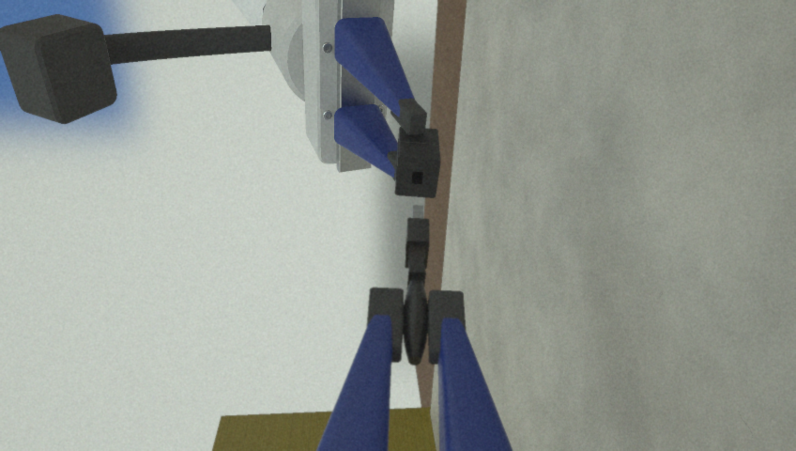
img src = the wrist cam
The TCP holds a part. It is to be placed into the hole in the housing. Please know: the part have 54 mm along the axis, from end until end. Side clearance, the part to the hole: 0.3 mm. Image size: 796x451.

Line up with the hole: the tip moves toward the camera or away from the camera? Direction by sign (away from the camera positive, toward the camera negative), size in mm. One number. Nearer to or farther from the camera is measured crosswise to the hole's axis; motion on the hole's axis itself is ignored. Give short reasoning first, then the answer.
Tip at (417, 210), hole at (417, 177)
Gap along the axis ≈ 25.5 mm
Pushed straight in, it lands at (417, 168)
Its miss has a component of 9.4 px toward the camera
Scale that way ≈ 2.35 px/mm
Offset = 9.4 / 2.35 = 4.0 mm
Final answer: 4.0

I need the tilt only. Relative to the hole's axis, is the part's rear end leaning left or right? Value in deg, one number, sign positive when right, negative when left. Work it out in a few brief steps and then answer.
Tip at (417, 210)
50 mm back along its center line: (414, 346)
If it were straight, that would be at (419, 329)
The difference has a component of 5.3 px left
At about 3.99 px/mm, that's 5.3 / 3.99 = 1.3 mm
Its rear end leans asin(1.3 / 50) = 1° that way, so its tip points right
Final answer: -1

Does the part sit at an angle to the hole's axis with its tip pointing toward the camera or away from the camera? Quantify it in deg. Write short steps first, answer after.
Tip at (417, 210)
50 mm back along its center line: (414, 346)
If it were straight, that would be at (419, 329)
The difference has a component of 19.4 px away from the camera
At about 2.64 px/mm, that's 19.4 / 2.64 = 7.3 mm
Its rear end leans asin(7.3 / 50) = 8° that way, so its tip points toward the camera
Final answer: toward, 8°

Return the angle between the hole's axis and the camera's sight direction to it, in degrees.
32°

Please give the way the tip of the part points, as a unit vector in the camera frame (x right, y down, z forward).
[0.04, -0.72, 0.69]

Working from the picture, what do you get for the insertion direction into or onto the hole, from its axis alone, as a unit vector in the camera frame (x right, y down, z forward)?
[0.02, -0.61, 0.79]
